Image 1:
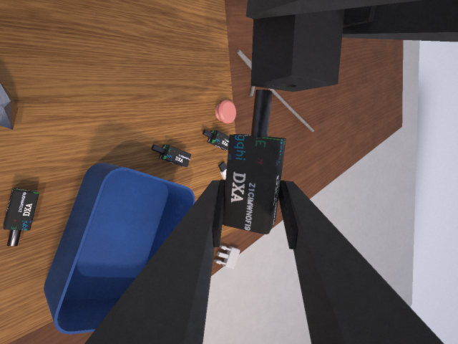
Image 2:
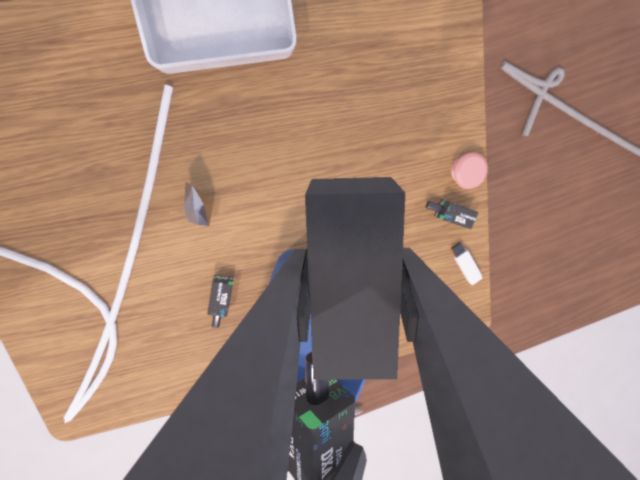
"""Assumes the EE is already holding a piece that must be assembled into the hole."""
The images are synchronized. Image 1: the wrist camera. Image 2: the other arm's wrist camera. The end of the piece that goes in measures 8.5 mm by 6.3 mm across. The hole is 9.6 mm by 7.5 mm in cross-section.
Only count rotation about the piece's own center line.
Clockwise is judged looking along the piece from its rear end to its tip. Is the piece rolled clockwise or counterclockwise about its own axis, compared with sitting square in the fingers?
counterclockwise
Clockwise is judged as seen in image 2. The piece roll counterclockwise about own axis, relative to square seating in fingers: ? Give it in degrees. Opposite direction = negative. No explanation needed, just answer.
-16
